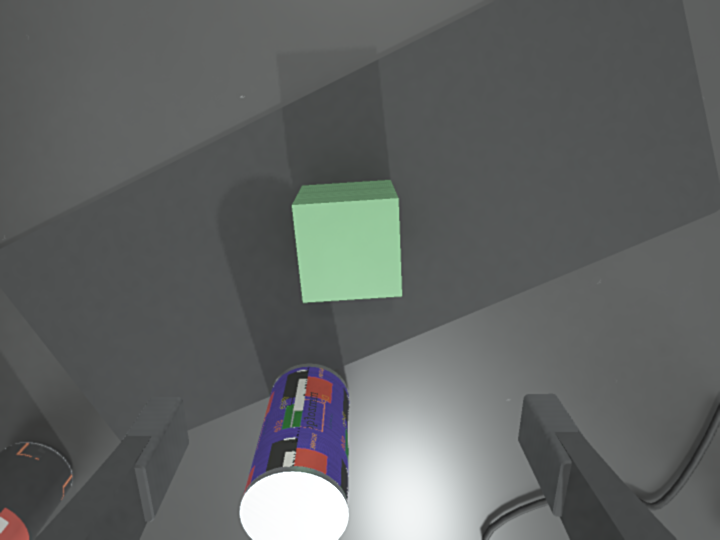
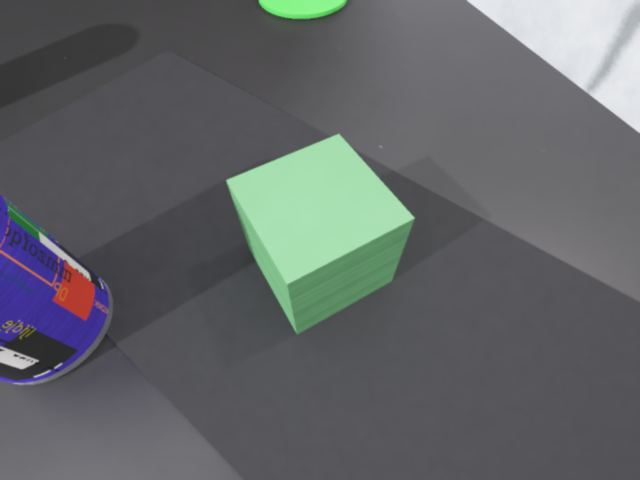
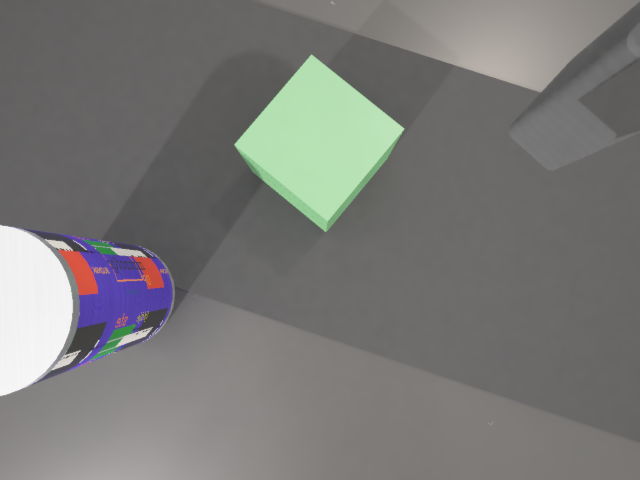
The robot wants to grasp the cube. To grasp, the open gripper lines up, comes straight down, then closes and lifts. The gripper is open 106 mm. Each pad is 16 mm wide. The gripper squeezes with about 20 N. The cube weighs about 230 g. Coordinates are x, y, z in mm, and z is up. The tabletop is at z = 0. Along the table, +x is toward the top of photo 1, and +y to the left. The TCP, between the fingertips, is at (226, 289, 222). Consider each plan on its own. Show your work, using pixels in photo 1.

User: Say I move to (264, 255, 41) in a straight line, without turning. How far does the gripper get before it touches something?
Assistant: Path of the gripper's tip: (354, 419) to (406, 190)
Height above the table: 222 mm to 41 mm
After 166 mm, a finger hits the cube at (299, 218).
Answer: About 166 mm

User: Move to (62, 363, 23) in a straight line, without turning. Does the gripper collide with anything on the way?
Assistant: Path of the gripper's tip: (354, 419) to (263, 433)
Height above the table: 222 mm to 23 mm
After 212 mm, a finger hits the can at (346, 441).
Answer: Yes.

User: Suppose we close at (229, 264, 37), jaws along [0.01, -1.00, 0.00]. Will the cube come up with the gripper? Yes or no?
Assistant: Open fingertips: (312, 242) and (469, 239)
Their height above the table: 37 mm
Way in: a finger hits the cube at (296, 241).
Answer: No
